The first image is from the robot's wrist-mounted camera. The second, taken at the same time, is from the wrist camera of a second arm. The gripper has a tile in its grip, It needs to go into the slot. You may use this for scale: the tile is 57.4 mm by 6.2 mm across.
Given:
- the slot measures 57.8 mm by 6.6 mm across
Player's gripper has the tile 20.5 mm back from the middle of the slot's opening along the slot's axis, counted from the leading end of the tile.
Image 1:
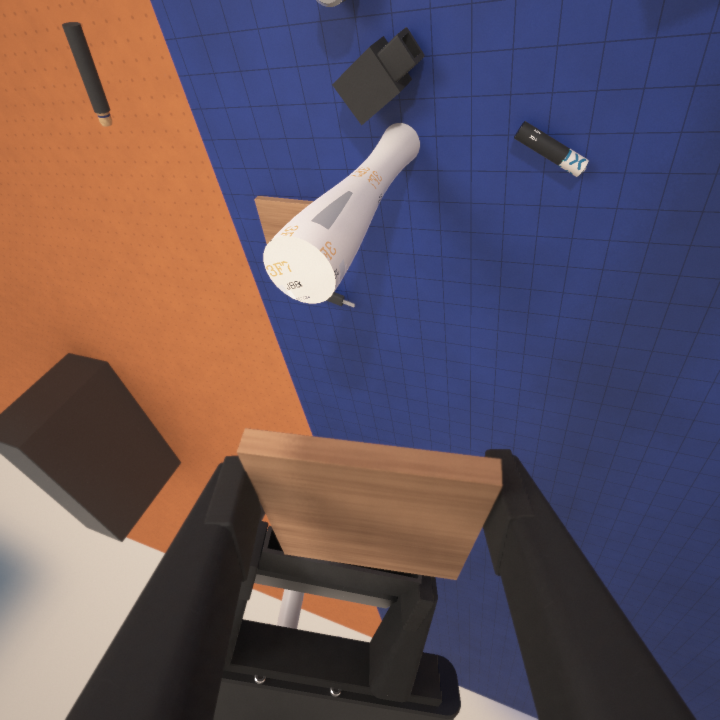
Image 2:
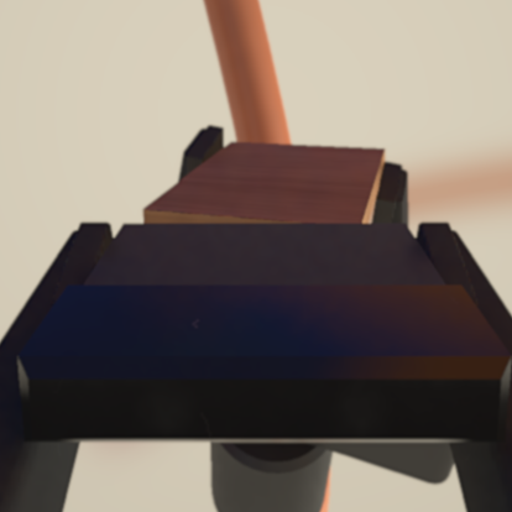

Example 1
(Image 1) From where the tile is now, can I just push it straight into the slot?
Not yet. Swing the tile's back end 15° right and 4° toward the bottom of the picture, pivoting on its leading end. Move the tile 4.0 mm left and 5.3 mm toward the top of the picture. Then guide it straight in.
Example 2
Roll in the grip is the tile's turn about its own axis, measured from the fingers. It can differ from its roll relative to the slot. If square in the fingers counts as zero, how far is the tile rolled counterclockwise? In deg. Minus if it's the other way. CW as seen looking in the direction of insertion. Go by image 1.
-9
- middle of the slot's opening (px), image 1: (345, 554)
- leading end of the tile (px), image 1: (370, 557)
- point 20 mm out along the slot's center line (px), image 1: (358, 540)
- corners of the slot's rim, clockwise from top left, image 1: (271, 529), (419, 560), (418, 578), (267, 548)
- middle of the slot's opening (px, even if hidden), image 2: (264, 243)
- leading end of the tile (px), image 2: (246, 229)
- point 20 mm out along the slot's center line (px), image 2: (264, 212)
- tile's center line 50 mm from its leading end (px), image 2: (291, 170)
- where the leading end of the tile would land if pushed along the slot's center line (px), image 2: (243, 264)
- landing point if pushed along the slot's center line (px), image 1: (355, 570)
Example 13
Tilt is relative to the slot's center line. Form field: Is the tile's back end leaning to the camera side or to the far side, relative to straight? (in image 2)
The back end leans 3° to the camera side.
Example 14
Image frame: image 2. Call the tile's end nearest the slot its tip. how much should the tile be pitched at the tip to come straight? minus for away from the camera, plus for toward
+3°
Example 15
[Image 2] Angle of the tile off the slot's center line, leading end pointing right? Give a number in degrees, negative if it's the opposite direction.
-16
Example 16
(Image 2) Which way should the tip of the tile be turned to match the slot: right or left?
Right
